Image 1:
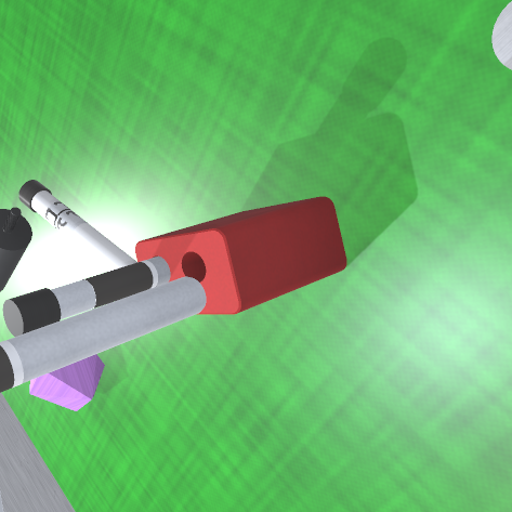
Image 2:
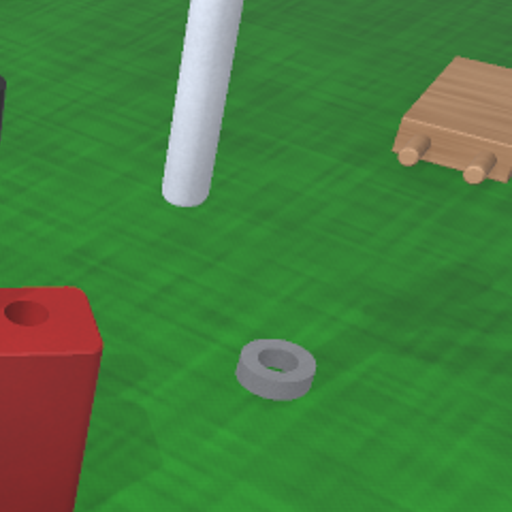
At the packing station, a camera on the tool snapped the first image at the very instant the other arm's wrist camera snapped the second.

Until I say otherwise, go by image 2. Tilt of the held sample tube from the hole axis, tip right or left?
right
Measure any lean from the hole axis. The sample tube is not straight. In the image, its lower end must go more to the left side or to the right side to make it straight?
left
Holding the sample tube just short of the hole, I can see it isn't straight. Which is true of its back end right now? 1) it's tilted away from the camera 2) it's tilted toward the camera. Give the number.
2
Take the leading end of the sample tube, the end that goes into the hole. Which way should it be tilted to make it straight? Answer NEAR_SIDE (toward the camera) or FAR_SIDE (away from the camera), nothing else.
NEAR_SIDE
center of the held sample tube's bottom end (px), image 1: x=193, y=294
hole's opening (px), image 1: x=193, y=267
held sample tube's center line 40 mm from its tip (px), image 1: x=41, y=351
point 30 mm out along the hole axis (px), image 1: x=111, y=294
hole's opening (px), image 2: x=26, y=313
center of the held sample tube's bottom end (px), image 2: x=184, y=195
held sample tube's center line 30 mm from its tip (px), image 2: x=208, y=50
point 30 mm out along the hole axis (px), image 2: x=43, y=186
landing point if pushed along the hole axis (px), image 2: x=159, y=313
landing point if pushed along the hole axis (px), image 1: x=273, y=264
